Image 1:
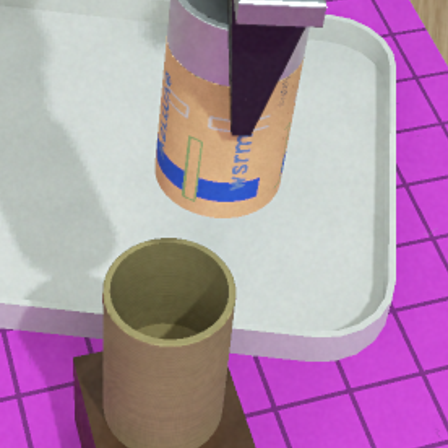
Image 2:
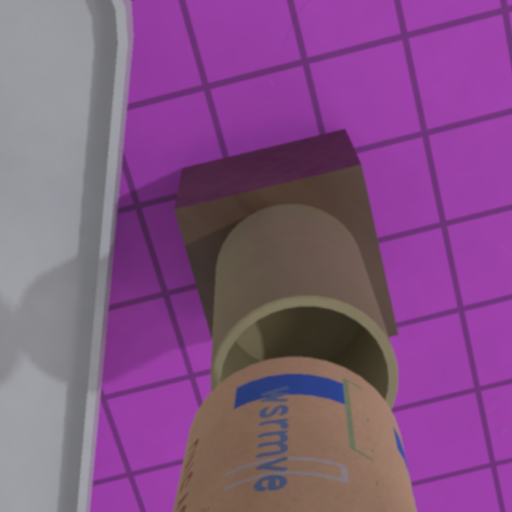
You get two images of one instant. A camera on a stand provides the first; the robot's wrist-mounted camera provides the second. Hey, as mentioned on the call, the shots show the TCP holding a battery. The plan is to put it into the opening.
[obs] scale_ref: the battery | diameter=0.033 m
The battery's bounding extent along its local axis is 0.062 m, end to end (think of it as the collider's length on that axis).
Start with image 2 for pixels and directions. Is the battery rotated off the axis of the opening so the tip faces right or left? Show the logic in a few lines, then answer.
Tip at (294, 454)
10 mm back along its center line: (294, 489)
If it were straight, that would be at (298, 491)
The difference has a component of 3.4 px left
At about 6.96 px/mm, that's 3.4 / 6.96 = 0.5 mm
Its back end leans asin(0.5 / 10) = 3° that way, so its tip points right
Answer: right
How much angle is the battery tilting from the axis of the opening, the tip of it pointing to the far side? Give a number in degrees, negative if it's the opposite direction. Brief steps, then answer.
If it were straight, the battery would be seen about 31° from end-on
It's seen about 29° from end-on
Its back end leans 31 - 29 = 2° to the near side, so its tip points to the far side
Answer: +2
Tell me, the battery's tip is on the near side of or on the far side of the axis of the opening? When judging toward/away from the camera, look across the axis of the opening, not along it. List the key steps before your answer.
Image 2: tip at (294, 454), opening at (304, 383)
Image 1: tip at (217, 172), opening at (169, 289)
Let g be the gap along the axis, d the offset away from image 2's camera, and s the offset to the right in image 2
s ≈ -3.3 mm
In image 2 it looks 10.5 mm out along the axis: 0.46 g + 0.89 d + 0.02 s = 10.5
In image 1 it looks 30.8 mm out along the axis: 0.59 g - 0.15 d - 0.79 s = 30.8
Solving: g = 44.9 mm, d = -11.3 mm
Answer: near side
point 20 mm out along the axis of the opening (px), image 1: (172, 245)
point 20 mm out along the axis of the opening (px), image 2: (311, 434)
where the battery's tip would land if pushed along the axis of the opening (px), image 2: (282, 333)
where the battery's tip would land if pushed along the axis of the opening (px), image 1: (208, 276)
